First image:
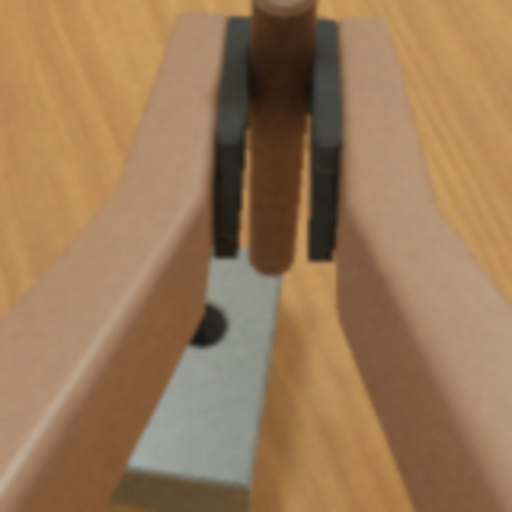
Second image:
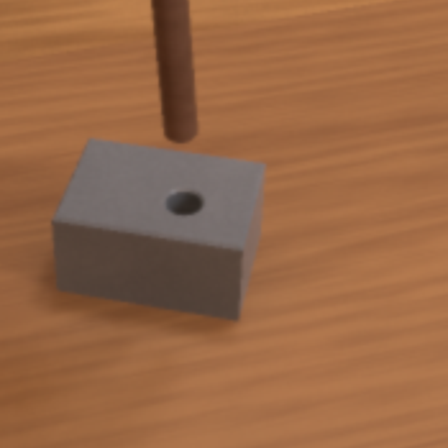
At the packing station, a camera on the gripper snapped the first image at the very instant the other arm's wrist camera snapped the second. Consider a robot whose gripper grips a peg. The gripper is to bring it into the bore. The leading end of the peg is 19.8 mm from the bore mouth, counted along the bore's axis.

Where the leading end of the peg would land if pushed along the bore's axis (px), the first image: [265, 324]
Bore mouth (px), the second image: [183, 201]
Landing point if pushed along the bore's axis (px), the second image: [180, 233]
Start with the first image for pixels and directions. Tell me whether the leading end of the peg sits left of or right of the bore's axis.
Right
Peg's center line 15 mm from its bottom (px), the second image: [174, 49]
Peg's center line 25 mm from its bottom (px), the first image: [276, 164]
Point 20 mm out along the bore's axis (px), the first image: [201, 255]
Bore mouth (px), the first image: [202, 324]
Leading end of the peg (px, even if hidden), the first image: [271, 256]
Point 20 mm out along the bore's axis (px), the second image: [185, 103]
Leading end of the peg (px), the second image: [181, 135]
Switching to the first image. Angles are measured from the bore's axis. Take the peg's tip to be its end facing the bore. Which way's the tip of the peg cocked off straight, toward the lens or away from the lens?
Away
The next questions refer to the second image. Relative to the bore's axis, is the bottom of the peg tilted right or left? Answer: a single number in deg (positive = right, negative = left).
+5
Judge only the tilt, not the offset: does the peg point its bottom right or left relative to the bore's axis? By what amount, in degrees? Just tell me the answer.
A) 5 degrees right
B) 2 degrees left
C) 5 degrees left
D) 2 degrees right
A
